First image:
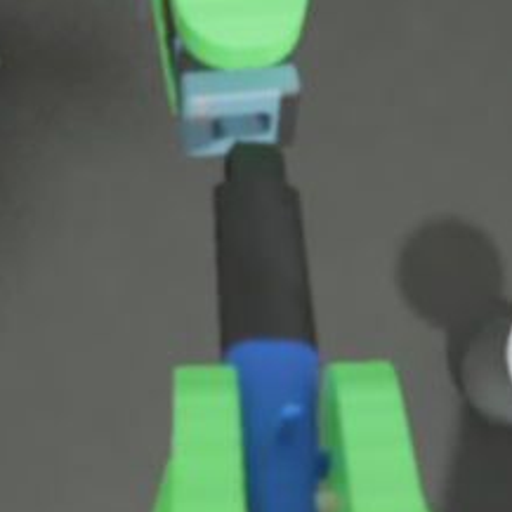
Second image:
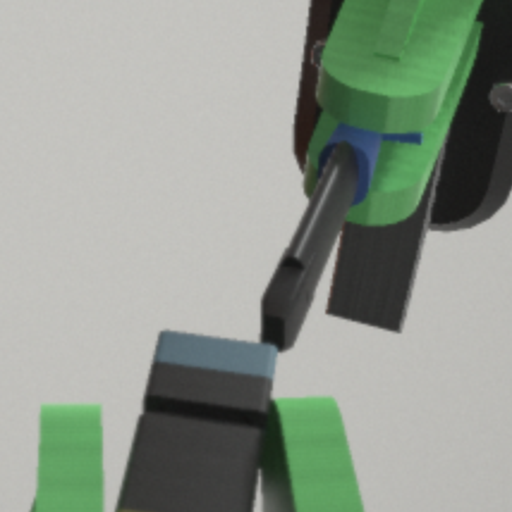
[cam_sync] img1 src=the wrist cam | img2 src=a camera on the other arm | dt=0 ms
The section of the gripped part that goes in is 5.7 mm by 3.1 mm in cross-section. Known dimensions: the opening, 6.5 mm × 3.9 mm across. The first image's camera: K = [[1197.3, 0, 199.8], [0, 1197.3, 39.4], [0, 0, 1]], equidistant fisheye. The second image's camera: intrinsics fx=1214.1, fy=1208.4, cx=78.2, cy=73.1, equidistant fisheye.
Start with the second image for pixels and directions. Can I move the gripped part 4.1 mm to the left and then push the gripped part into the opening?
Not yet. Tilt the gripped part's back end 11° to the left and 7° nearer to the camera, pivoting on its leading end. Twist it 6° anticlockwise, as seen from its back end. Then make that move, and slide it straight in.
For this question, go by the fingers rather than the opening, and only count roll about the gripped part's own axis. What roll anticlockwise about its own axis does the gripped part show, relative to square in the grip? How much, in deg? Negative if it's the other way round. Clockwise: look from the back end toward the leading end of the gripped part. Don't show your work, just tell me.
-6
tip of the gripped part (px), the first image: [252, 149]
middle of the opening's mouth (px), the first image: [241, 125]
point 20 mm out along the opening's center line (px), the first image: [274, 286]
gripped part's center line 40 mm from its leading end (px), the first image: [280, 492]
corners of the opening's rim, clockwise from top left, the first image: [211, 116], [273, 111], [270, 134], [210, 140]
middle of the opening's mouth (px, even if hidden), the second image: [214, 382]
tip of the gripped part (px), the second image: [272, 334]
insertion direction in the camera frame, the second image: [-0.22, 0.57, -0.79]
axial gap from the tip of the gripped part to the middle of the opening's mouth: 6.5 mm
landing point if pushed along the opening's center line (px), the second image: [263, 390]
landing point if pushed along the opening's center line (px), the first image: [242, 100]
